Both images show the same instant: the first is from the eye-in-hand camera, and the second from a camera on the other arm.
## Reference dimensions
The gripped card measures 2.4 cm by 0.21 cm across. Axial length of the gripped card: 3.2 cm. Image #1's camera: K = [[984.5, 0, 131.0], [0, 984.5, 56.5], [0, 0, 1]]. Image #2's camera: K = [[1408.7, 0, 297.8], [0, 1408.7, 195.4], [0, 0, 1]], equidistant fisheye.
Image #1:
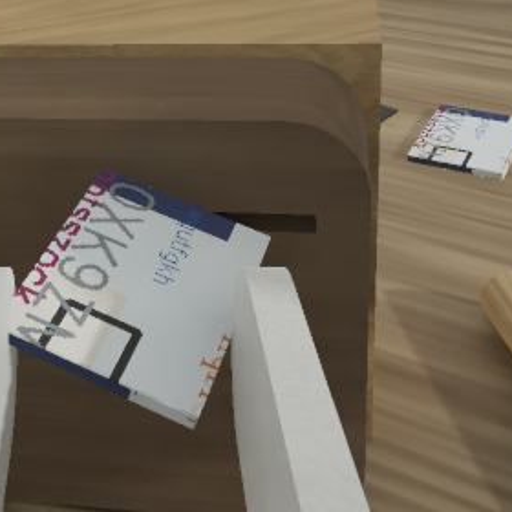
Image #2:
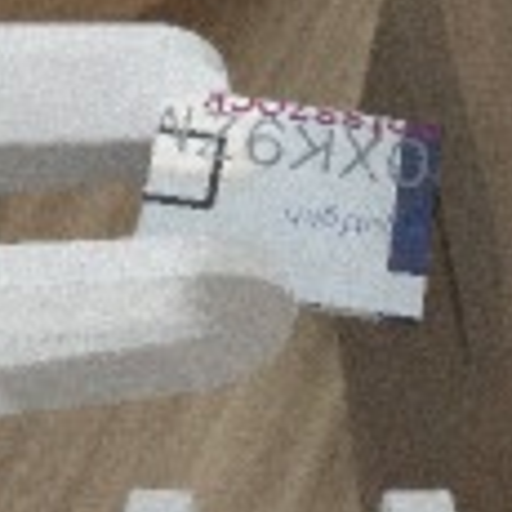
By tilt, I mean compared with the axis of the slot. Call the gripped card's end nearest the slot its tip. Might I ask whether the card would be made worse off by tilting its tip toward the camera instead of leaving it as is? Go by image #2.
Yes
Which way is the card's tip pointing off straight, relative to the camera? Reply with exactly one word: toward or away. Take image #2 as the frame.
toward
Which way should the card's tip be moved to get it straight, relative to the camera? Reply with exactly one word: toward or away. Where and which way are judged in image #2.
away
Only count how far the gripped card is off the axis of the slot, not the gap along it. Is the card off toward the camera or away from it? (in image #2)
away
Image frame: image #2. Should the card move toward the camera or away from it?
toward
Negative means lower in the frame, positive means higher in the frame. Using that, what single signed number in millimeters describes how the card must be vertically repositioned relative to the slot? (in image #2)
-6.0 mm
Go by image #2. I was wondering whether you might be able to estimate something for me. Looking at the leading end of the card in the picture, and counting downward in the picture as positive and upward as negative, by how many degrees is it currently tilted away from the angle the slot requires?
+6°
